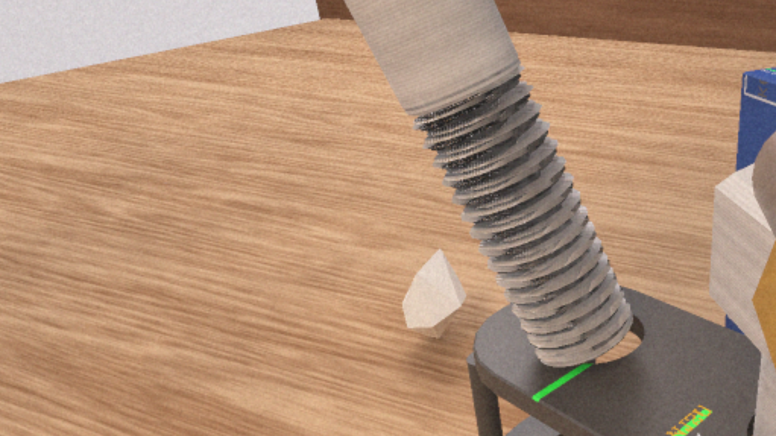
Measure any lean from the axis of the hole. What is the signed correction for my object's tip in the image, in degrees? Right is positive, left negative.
-20°
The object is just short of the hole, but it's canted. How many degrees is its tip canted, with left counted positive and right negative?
-20°
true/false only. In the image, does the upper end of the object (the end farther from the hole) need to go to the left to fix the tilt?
false
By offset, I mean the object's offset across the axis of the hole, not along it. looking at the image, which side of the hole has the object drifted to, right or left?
left
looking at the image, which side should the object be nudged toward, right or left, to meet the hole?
right
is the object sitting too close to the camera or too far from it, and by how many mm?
too close to the camera, 6.4 mm
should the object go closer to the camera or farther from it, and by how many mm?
farther from the camera, 6.4 mm
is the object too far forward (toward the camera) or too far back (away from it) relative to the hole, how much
too far forward, 6.4 mm
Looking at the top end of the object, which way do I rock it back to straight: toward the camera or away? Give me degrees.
Toward the camera, 3°
